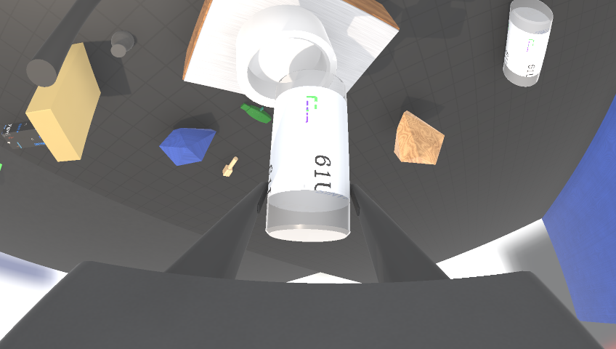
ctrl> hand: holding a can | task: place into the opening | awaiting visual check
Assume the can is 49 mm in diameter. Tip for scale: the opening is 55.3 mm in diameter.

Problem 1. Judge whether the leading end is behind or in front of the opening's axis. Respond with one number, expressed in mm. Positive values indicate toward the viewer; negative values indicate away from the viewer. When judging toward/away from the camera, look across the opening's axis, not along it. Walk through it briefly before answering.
Leading end at (311,89), opening at (287,73)
Gap along the axis ≈ 6.4 mm
Pushed straight in, it lands at (309,83)
Its miss has a component of 14.8 px away from the viewer
Scale that way ≈ 1.06 px/mm
Offset = 14.8 / 1.06 = 14.0 mm
So: -14.0
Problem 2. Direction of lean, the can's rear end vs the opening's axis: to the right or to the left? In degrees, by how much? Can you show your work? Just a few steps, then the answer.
Leading end at (311,89)
50 mm back along its center line: (309,154)
If it were straight, that would be at (326,145)
The difference has a component of 18.3 px to the left
At about 1.62 px/mm, that's 18.3 / 1.62 = 11.3 mm
Its rear end leans asin(11.3 / 50) = 13° that way, so its leading end points to the right
So: Left, 13°
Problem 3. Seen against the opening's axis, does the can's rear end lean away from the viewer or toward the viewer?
Away
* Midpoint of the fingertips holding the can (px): (308,186)
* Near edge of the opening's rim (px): (278,41)
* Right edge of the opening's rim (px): (327,64)
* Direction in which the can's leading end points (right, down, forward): [0.02, -0.94, 0.35]
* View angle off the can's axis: 54°
